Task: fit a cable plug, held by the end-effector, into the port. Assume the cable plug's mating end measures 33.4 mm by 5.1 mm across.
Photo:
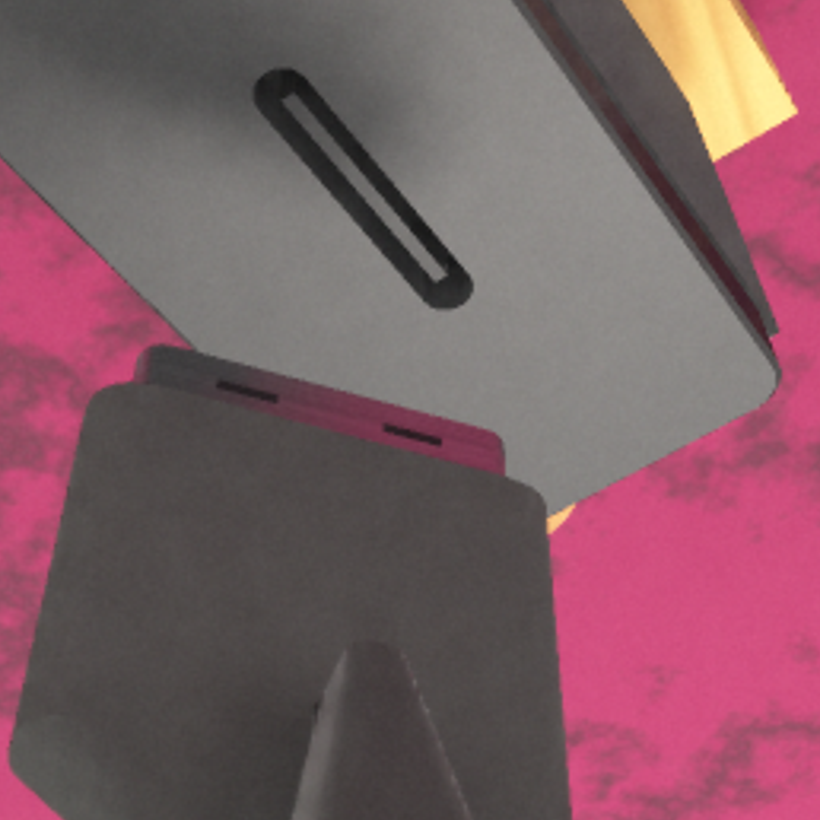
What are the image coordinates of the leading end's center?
(323, 407)

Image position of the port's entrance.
(368, 196)

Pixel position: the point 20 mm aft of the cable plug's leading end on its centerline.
(313, 576)

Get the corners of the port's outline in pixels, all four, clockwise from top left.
(242, 91), (290, 60), (482, 290), (436, 316)

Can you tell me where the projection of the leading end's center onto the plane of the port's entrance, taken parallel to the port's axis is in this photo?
(315, 225)

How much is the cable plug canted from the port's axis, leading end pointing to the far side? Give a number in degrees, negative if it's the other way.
-1.4

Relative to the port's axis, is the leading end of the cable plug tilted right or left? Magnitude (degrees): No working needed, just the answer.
4.2° right

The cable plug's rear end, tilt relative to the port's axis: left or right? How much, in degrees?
4.2° left

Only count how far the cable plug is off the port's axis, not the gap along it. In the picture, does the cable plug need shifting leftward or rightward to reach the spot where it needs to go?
It needs shifting rightward.

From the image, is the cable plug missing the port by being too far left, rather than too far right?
Yes

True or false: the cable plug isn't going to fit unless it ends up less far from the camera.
True

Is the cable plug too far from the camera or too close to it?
Too far from the camera, by 3.1 mm.

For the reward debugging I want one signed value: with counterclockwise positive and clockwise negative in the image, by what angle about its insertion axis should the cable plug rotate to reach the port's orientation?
-36.4°

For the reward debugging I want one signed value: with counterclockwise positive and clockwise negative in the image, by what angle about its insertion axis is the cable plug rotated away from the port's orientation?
36.4°
